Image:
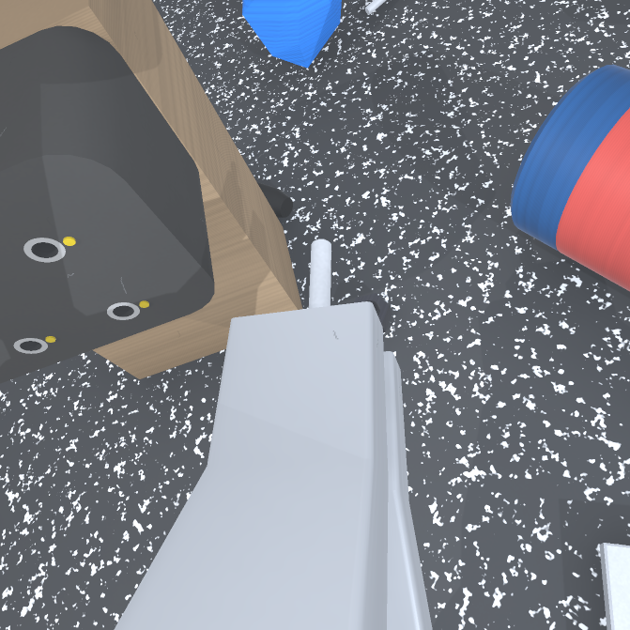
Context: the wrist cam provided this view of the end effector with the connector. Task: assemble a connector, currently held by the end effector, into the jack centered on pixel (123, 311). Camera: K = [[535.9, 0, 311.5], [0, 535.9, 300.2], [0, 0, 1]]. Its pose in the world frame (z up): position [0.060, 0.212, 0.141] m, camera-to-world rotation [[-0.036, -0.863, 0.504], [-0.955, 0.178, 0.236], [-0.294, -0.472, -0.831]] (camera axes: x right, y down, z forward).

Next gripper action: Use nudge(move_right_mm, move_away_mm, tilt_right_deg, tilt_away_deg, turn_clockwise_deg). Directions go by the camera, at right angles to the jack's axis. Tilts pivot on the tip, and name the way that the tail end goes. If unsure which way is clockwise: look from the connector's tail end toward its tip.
nudge(-41.7, 16.5, 14, -4, 0)
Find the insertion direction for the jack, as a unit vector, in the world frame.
[0.98, 0.18, 0.00]
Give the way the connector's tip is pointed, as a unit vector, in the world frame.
[1.00, -0.07, -0.01]
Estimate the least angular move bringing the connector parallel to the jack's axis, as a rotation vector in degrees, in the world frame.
[0, -1, 14]
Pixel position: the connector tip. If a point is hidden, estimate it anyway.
(321, 243)
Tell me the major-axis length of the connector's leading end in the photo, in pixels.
14
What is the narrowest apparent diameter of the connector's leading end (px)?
8
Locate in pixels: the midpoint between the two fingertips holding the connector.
(322, 347)
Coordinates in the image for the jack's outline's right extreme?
(133, 309)
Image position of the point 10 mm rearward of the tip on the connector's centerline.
(320, 286)
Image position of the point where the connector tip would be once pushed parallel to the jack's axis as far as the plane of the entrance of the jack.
(319, 235)
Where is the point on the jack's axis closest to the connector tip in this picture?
(123, 318)
